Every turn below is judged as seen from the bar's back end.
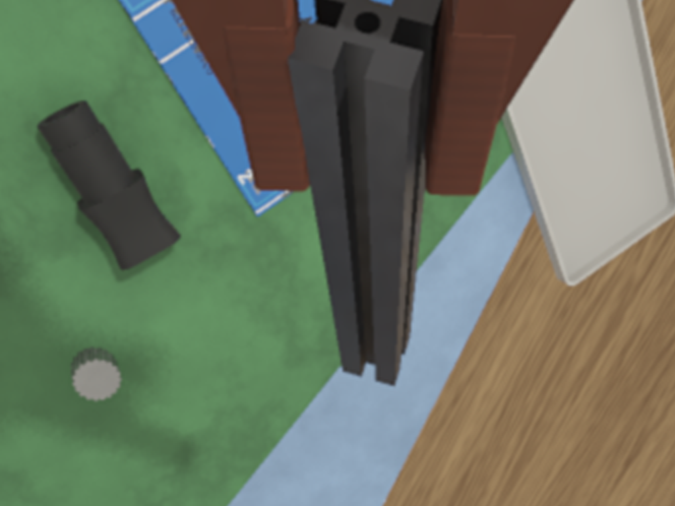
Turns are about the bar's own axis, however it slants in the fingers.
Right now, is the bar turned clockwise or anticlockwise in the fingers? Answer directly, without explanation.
Clockwise
